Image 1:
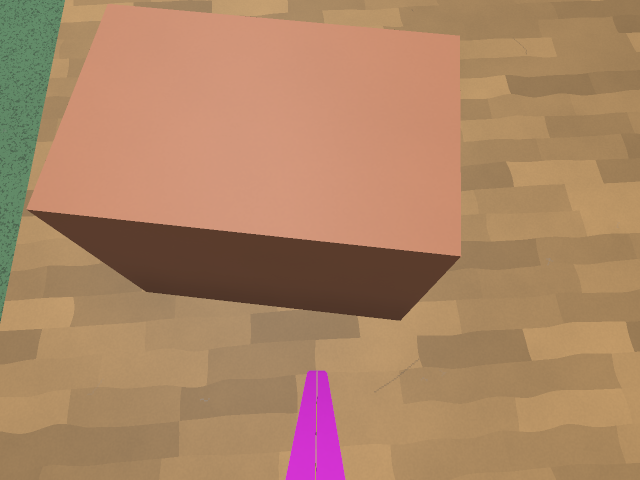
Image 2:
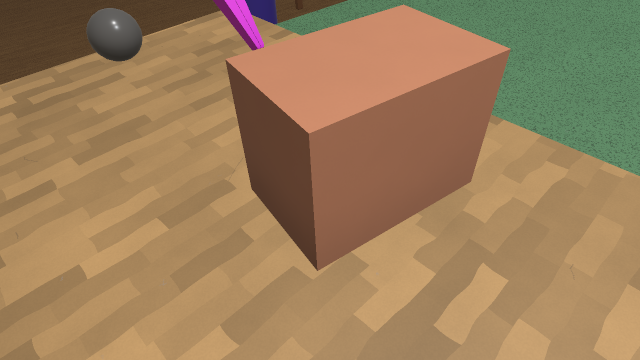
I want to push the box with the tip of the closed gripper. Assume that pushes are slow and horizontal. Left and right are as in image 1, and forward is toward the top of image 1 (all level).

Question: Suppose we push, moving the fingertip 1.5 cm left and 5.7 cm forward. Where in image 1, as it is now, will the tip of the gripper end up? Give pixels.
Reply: (264, 162)

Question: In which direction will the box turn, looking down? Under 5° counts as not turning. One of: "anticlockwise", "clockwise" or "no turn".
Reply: no turn

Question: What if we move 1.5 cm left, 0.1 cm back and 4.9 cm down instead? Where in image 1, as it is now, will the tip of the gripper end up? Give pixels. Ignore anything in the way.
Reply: (273, 390)

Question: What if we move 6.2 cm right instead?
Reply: (583, 377)

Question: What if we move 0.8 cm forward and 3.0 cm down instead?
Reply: (317, 356)

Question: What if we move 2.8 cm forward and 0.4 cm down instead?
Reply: (317, 267)

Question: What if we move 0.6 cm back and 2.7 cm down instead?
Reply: (316, 406)

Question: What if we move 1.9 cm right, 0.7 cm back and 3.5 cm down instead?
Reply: (380, 409)

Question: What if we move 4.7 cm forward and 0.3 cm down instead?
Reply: (317, 201)
